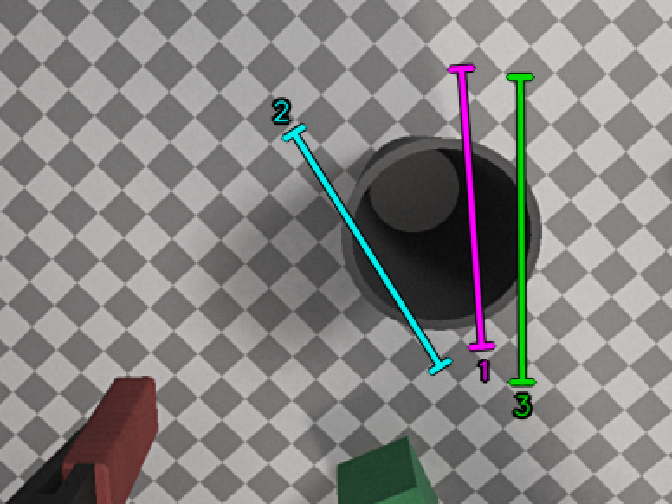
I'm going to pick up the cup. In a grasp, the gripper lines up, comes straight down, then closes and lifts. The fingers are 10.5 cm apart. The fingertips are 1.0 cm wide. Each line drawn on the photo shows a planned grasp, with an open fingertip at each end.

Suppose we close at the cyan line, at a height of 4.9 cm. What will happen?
It slips out as the fingers close.
